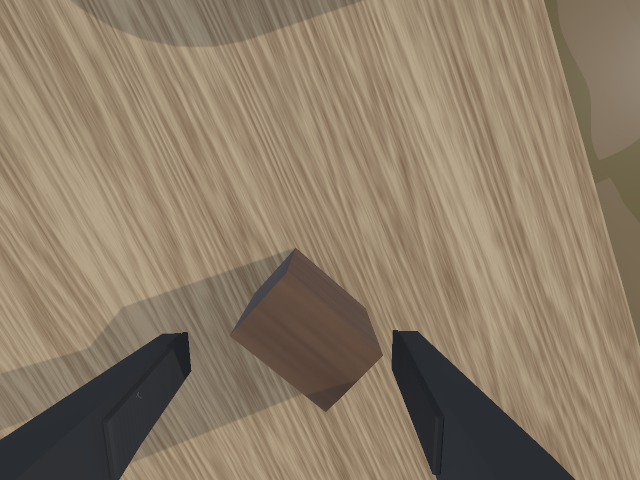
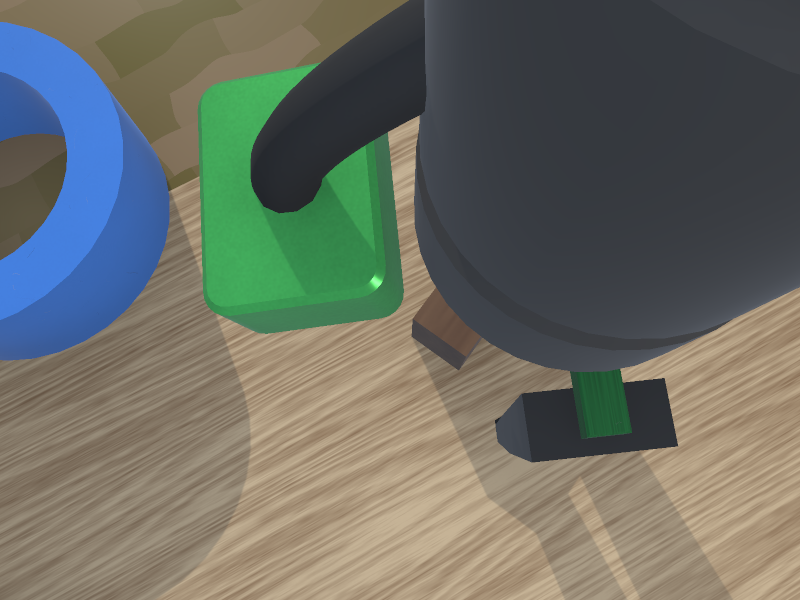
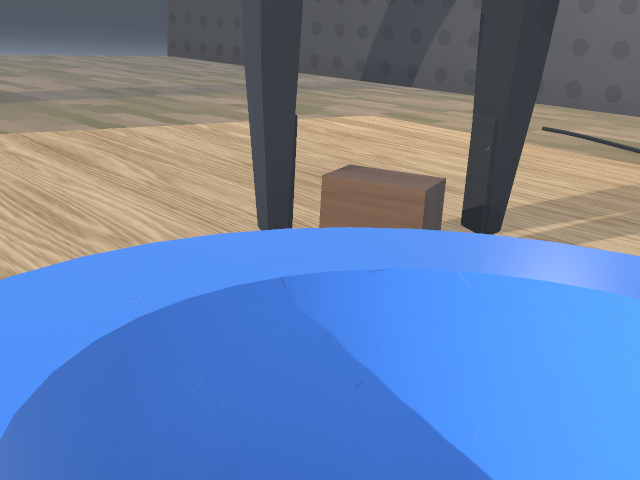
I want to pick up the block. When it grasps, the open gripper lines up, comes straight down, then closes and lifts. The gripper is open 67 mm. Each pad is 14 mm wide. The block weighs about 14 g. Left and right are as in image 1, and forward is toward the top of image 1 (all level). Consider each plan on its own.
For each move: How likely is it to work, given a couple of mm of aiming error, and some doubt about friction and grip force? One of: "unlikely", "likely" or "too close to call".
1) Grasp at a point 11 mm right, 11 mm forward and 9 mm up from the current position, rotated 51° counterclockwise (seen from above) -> likely
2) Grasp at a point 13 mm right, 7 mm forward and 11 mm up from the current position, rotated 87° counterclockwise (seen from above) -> likely
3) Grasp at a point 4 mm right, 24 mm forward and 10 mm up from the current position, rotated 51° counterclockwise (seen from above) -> likely
